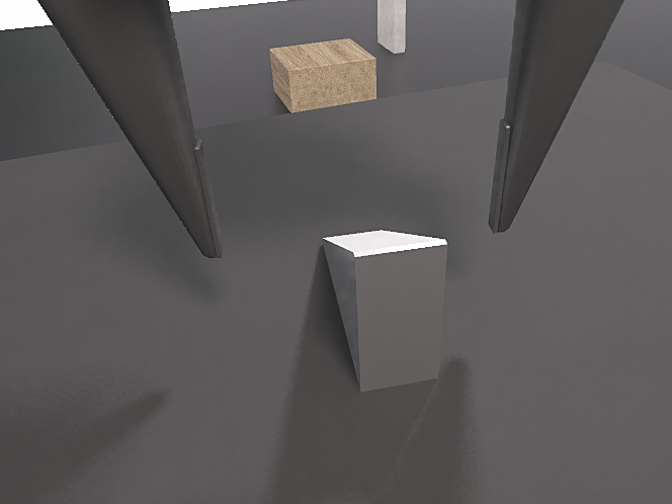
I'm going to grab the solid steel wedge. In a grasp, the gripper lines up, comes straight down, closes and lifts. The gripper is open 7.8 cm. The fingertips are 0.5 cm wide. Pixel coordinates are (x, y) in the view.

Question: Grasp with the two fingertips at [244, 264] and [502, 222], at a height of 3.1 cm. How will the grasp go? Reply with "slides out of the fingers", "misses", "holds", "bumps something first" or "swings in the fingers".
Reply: holds
